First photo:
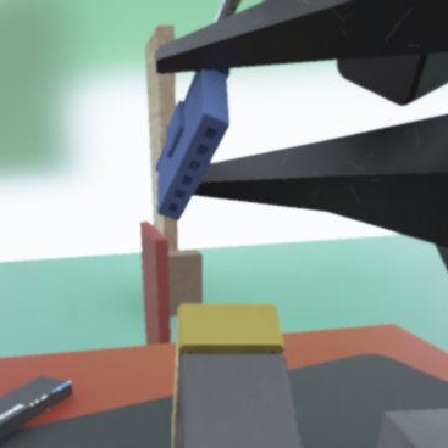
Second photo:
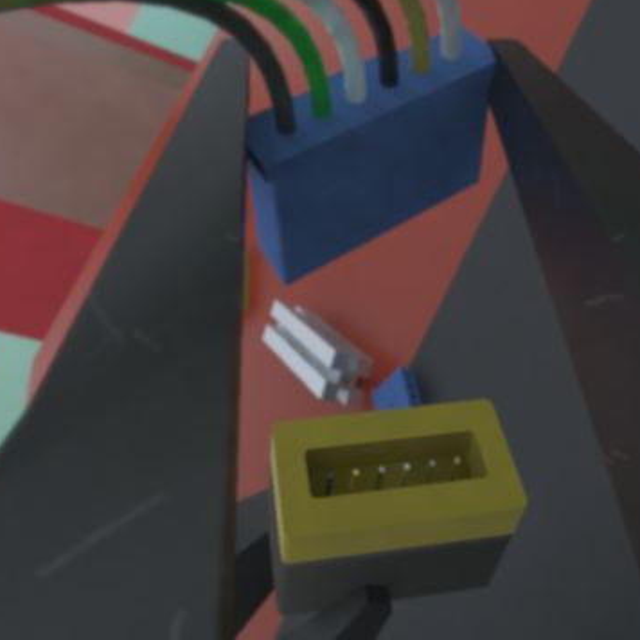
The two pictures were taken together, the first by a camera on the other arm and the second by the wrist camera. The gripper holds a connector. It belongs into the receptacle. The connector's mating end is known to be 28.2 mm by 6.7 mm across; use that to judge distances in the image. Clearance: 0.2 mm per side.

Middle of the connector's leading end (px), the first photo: (190, 173)
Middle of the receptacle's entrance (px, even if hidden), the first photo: (216, 376)
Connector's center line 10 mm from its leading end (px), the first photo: (189, 146)
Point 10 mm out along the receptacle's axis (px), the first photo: (213, 338)
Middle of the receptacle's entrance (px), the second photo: (395, 463)
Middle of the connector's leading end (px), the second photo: (372, 212)
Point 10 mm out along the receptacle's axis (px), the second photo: (403, 430)
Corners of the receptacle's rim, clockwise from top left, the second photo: (303, 449), (473, 430), (489, 477), (310, 499)
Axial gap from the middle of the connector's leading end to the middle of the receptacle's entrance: 55 mm
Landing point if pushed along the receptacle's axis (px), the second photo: (337, 444)
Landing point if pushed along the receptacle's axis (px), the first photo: (200, 345)

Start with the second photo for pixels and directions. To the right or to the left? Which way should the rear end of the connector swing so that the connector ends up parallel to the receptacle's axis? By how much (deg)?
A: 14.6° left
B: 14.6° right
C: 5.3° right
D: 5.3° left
C

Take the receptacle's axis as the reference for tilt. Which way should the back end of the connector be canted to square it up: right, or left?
It should be canted right.

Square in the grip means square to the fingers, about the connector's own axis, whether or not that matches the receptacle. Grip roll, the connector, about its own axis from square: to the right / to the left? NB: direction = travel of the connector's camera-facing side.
Right

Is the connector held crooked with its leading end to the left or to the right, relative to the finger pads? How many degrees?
4.9° right

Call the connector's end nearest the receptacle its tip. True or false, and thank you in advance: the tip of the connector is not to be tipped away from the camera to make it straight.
True

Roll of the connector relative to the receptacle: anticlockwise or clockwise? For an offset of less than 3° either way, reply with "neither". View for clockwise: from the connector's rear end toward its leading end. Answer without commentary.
Anticlockwise

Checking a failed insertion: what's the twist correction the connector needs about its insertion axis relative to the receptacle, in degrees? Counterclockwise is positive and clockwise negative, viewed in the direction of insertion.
-21.8°

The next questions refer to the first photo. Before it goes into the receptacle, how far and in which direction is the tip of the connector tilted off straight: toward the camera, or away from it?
6.1° away from the camera

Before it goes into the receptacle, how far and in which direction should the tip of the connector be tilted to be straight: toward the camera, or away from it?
6.1° toward the camera
